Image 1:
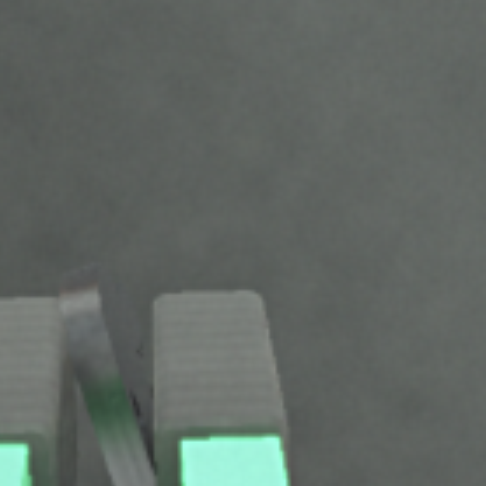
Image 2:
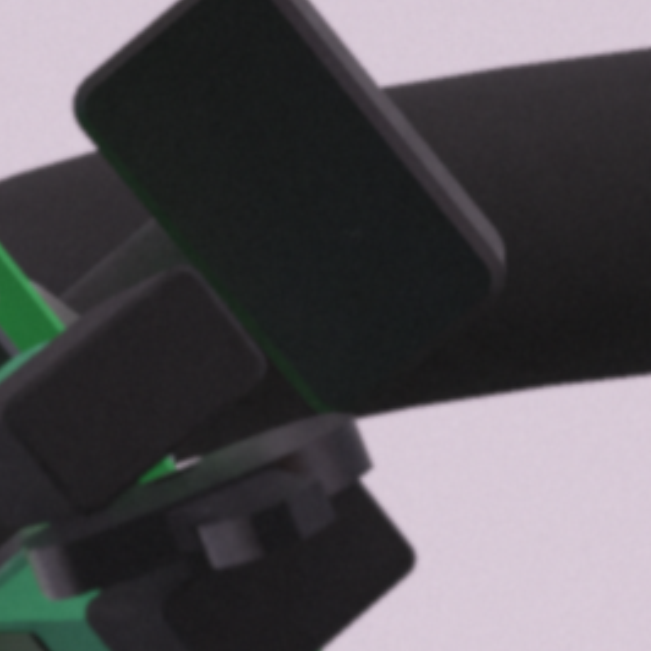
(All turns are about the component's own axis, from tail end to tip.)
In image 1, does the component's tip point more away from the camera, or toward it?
away
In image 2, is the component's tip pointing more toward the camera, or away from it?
toward
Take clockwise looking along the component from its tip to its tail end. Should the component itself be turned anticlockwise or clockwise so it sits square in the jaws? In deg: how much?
anticlockwise, 16 degrees
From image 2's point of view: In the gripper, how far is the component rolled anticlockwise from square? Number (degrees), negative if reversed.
-16
